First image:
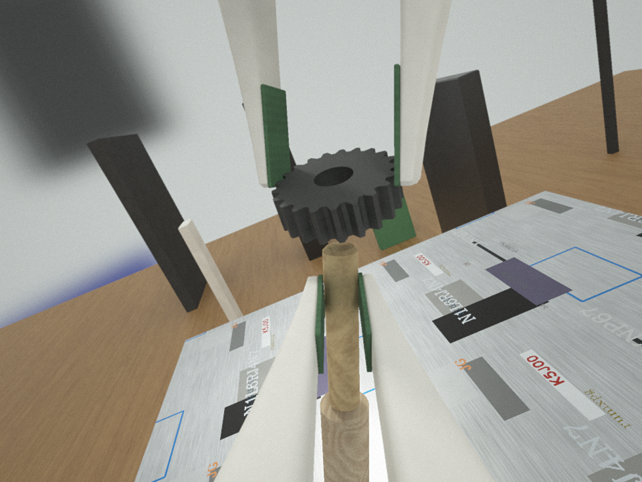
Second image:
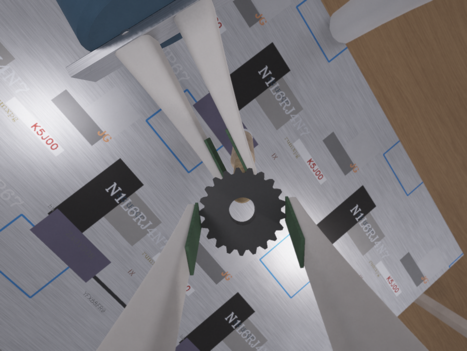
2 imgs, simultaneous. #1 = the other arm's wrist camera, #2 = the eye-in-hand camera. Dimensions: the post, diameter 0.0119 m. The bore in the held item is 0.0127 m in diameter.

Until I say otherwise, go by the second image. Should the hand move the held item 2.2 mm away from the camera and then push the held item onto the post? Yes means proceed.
No. That move goes the wrong way. Swing the held item's tail end 2° left and 21° away from the camera, pivoting on its leading end. Move the held item 2.2 mm toward the camera. Then push it straight on.
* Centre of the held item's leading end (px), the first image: (341, 206)
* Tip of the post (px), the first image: (340, 246)
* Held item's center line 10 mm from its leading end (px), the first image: (334, 179)
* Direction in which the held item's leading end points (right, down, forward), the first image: [0.25, 0.79, 0.56]
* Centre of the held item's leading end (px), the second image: (241, 208)
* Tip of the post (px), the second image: (241, 194)
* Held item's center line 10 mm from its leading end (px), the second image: (242, 211)
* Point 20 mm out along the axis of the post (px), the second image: (241, 211)
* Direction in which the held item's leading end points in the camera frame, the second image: [-0.01, 0.02, 1.00]
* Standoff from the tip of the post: 12.9 mm
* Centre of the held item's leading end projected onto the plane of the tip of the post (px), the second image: (242, 198)
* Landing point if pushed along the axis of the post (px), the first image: (342, 244)

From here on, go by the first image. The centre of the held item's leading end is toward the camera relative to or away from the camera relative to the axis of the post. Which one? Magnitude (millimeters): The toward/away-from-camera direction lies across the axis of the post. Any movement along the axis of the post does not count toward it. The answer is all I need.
2.1 mm away

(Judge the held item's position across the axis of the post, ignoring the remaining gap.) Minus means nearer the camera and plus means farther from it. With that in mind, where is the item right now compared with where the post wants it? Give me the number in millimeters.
+2.1 mm
